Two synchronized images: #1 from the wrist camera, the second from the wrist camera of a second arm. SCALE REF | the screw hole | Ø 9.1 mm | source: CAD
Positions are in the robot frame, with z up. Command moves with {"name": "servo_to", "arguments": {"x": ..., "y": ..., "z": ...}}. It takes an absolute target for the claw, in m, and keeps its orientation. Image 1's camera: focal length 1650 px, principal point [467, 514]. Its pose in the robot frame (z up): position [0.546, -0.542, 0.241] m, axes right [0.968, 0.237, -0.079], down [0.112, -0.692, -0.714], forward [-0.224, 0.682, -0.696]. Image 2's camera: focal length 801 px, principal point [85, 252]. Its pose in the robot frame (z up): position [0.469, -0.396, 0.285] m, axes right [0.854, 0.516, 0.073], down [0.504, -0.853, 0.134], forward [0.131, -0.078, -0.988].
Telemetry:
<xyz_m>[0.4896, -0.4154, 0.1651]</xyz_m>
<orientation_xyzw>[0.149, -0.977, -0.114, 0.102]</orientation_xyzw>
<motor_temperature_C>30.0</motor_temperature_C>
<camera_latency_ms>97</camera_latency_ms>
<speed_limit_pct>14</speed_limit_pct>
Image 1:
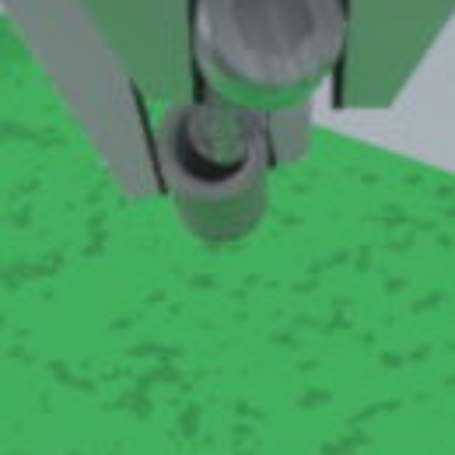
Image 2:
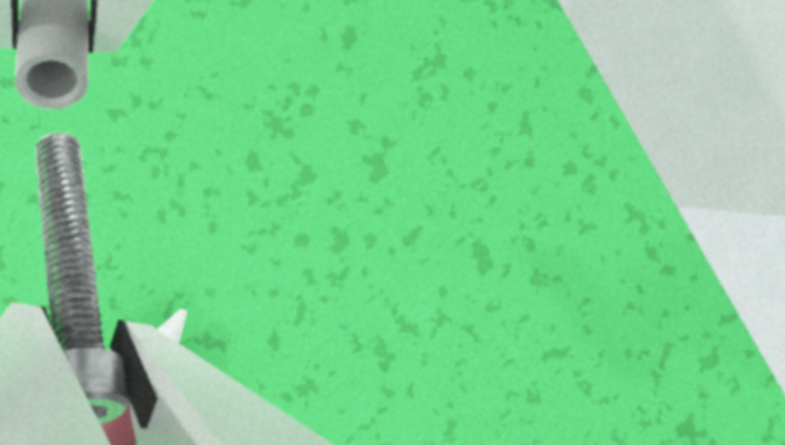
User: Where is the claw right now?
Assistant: [0.4896, -0.4154, 0.1651]
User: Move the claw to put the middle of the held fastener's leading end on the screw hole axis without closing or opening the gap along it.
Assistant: {"name": "servo_to", "arguments": {"x": 0.4879, "y": -0.4152, "z": 0.1662}}
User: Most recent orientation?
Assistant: [0.149, -0.977, -0.114, 0.102]
